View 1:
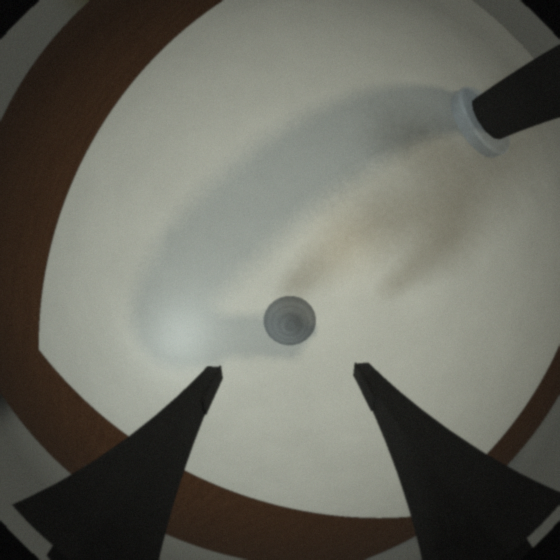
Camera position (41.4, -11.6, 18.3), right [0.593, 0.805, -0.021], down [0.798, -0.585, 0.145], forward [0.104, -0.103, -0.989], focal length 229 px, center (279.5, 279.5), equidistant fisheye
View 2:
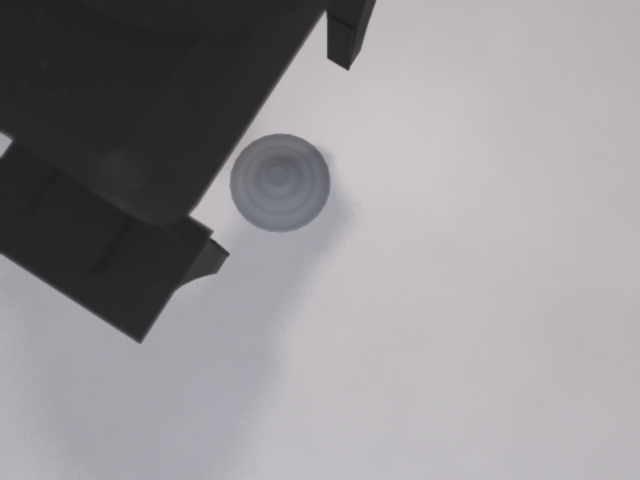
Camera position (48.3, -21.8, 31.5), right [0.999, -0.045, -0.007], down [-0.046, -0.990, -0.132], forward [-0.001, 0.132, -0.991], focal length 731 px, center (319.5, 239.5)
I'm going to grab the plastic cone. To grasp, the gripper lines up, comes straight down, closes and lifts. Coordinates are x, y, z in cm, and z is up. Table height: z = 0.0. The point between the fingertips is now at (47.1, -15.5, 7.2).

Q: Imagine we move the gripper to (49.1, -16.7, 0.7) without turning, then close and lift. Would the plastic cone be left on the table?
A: Yes.
